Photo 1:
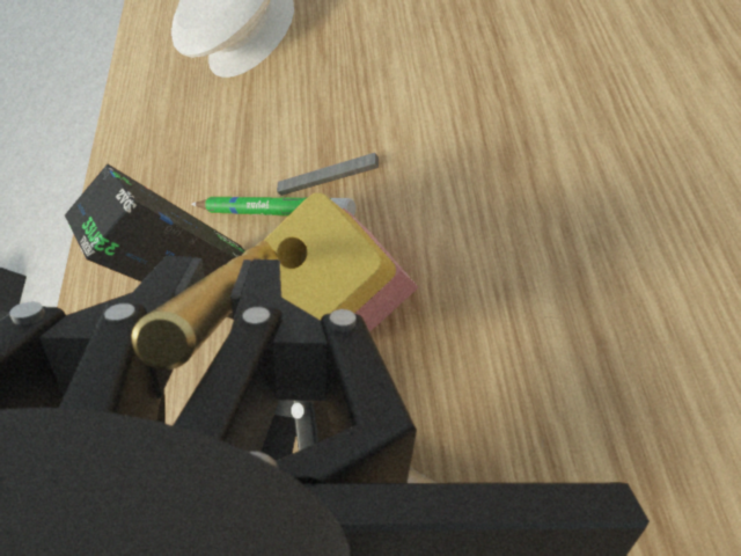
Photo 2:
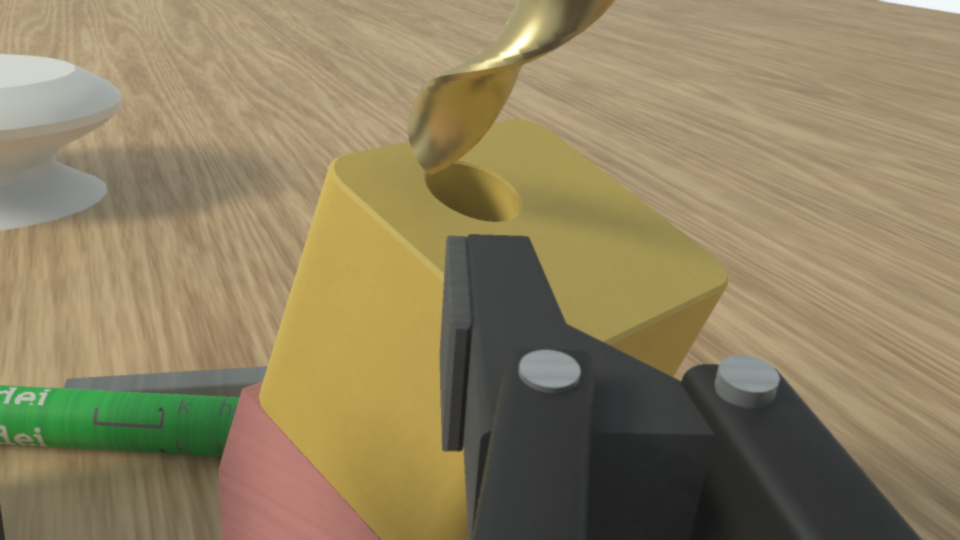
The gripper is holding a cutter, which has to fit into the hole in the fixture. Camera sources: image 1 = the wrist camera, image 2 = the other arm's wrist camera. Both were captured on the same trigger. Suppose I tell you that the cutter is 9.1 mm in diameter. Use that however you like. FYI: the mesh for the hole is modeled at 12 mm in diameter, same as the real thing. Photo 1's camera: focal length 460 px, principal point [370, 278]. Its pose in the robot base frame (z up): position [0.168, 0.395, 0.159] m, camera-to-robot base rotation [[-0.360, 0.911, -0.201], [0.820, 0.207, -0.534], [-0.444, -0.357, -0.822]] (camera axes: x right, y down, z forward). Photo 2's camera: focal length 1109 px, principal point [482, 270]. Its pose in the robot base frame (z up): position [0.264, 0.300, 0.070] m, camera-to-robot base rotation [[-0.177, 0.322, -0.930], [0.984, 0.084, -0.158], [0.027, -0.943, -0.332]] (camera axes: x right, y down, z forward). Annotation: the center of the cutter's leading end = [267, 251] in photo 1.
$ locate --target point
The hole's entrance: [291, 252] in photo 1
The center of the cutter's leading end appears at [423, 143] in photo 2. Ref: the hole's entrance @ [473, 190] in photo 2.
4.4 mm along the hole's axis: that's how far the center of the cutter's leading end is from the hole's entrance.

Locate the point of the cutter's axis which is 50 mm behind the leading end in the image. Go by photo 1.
[239, 276]
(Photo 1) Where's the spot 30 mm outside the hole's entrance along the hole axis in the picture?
[256, 241]
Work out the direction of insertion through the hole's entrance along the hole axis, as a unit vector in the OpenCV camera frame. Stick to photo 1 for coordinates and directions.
[0.20, 0.07, 0.98]
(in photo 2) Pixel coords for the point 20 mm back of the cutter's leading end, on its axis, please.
[524, 33]
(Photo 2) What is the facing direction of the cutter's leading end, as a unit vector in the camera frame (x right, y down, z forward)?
[-0.57, 0.51, 0.65]
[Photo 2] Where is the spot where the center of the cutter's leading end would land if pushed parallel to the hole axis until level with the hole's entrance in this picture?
[412, 174]
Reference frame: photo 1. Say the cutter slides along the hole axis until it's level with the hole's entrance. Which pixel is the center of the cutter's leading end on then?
[272, 253]
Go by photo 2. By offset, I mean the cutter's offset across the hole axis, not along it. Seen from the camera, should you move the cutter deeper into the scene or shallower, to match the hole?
Deeper
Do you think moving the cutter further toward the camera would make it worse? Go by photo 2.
Yes
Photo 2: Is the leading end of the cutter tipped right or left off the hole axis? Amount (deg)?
left, 18°
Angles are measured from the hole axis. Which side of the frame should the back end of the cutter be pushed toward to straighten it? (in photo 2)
Left
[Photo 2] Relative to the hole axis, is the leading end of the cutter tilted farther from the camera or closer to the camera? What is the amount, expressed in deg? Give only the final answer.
farther, 11°
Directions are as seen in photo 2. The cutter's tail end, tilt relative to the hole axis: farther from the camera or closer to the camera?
closer
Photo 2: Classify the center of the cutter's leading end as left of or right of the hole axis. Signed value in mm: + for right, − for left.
-7.5
